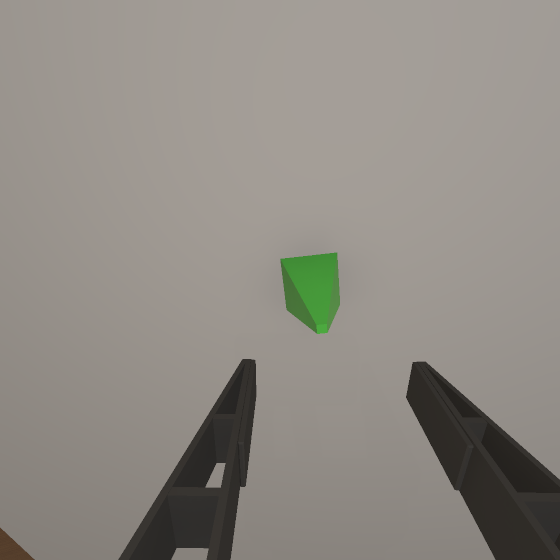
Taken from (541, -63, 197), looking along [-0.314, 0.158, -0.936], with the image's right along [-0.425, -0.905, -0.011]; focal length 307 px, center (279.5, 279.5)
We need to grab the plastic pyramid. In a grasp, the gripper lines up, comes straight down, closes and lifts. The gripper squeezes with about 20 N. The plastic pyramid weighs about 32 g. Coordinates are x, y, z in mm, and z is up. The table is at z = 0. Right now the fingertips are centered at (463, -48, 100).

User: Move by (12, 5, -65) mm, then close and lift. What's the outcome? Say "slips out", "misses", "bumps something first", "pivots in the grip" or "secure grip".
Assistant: secure grip
